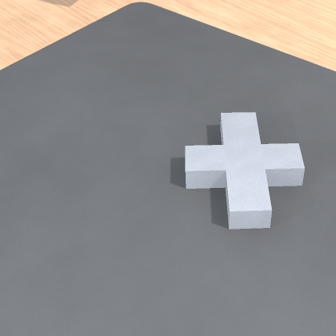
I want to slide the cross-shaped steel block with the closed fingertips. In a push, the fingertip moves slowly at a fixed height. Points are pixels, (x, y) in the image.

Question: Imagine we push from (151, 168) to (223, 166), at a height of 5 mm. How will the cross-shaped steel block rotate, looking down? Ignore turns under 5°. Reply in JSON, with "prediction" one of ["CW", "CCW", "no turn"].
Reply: {"prediction": "no turn"}
